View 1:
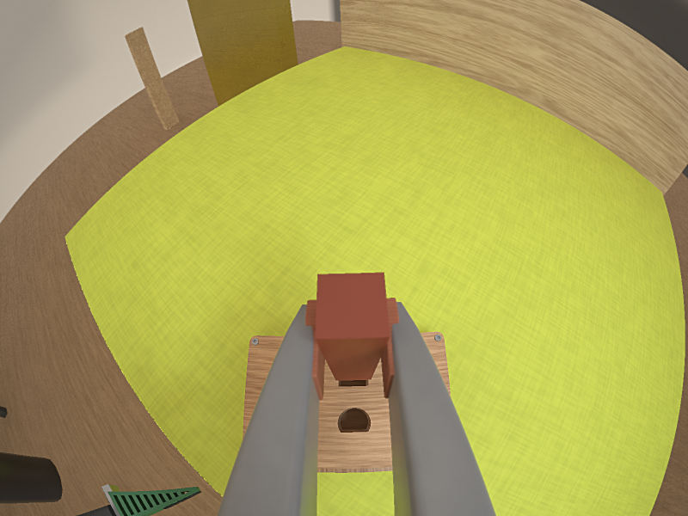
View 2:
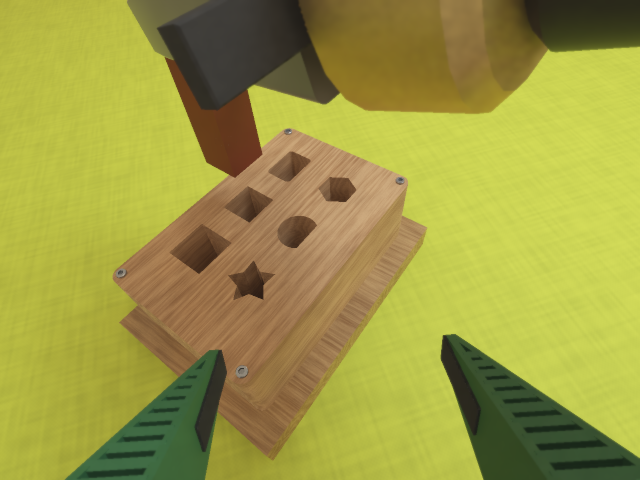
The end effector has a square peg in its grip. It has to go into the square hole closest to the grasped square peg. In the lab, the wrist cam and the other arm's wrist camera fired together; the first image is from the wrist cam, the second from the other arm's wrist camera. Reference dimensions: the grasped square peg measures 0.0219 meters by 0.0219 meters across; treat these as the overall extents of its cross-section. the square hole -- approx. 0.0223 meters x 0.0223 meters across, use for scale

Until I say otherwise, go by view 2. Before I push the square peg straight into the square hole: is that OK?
Yes. It's lined up and straight, so slide it straight in.
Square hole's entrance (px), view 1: [353, 372]
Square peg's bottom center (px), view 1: [353, 363]
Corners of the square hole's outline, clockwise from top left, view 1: [338, 358], [367, 357], [368, 385], [338, 386]
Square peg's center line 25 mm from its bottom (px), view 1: [352, 355]
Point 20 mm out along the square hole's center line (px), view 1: [353, 367]
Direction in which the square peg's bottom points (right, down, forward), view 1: [0.03, 0.53, 0.85]
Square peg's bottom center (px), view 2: [234, 158]
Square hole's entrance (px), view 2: [248, 203]
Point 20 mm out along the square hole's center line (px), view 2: [241, 180]
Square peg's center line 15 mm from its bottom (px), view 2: [227, 136]
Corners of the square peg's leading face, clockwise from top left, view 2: [206, 162], [234, 140], [262, 154], [235, 178]
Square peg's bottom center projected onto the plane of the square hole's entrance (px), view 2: [248, 203]
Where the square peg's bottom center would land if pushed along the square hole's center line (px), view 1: [353, 372]
